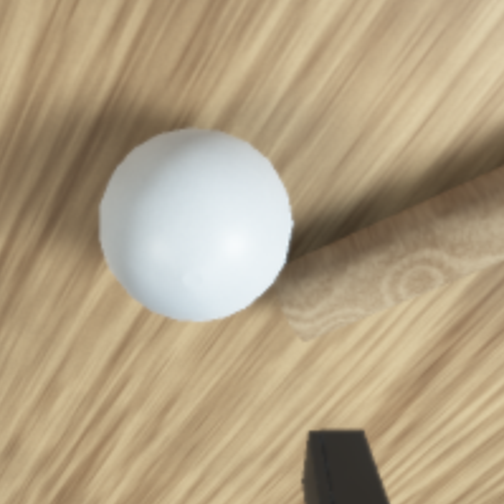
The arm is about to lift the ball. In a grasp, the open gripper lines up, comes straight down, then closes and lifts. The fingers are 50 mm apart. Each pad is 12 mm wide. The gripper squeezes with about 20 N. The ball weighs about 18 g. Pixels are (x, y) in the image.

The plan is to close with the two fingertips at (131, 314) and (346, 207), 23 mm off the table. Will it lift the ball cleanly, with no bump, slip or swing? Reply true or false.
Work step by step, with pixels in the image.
Way in: clear.
The fingers overlap it by 15 mm from their tips.
Width at the pads: 35 mm
Once gripped, the pads press on it about 20° from head-on.
Weight: about 18 g
Center of mass: (195, 225), 10 mm horizontally from the middle of where it's gripped
The pads can hold that.
Answer: true
